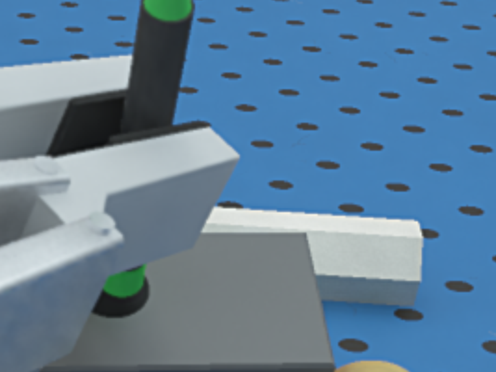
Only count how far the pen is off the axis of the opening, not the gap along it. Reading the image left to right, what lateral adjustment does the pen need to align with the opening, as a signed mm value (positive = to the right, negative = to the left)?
-2 mm
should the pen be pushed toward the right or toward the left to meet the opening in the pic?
toward the left
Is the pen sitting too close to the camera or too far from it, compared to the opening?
Too far
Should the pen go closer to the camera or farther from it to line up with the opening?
Closer
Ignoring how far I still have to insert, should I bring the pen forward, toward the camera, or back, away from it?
I should bring it forward.
